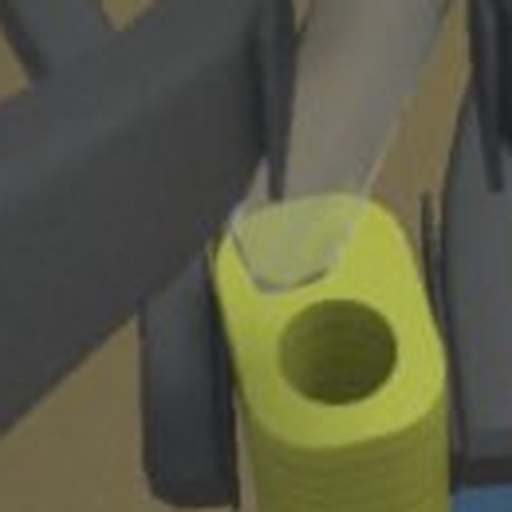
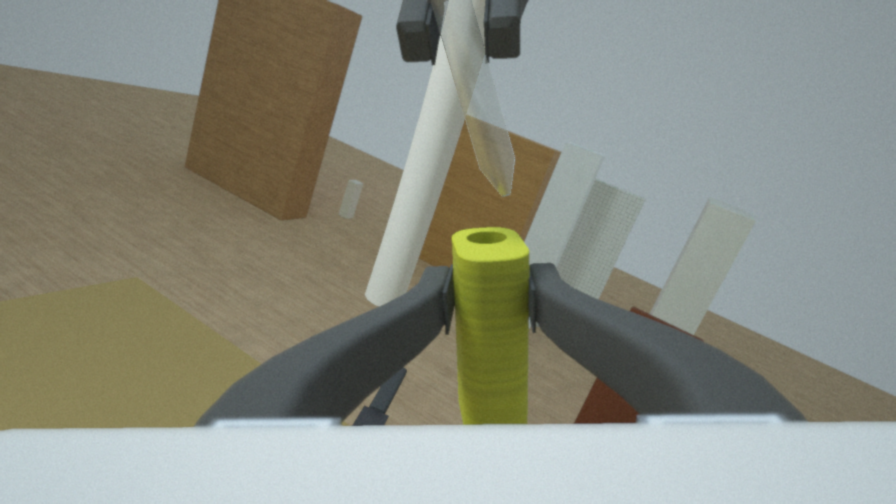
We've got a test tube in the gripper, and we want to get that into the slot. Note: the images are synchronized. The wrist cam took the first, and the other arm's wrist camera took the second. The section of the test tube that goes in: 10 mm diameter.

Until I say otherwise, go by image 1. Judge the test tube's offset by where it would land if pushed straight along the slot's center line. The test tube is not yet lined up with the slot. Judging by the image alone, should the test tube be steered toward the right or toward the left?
Toward the right

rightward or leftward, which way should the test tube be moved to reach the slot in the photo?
rightward

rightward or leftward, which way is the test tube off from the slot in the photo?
leftward

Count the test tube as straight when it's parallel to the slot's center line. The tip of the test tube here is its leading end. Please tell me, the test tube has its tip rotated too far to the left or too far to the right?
Too far to the left.

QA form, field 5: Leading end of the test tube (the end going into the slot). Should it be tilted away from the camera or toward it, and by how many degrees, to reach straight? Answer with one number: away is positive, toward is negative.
-6°

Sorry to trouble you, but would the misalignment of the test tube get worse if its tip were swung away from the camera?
Yes

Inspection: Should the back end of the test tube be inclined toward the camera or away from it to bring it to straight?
The back end should be inclined 6° away from the camera.
